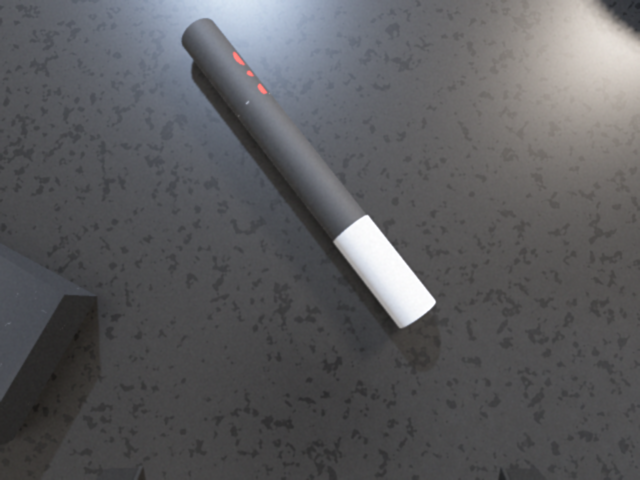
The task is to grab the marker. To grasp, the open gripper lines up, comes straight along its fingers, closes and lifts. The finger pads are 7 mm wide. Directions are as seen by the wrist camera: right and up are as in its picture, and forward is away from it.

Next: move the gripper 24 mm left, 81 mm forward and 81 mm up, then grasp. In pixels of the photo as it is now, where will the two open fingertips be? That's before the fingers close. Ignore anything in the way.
[165, 147] and [347, 147]

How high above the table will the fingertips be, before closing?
15 mm

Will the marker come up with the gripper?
No
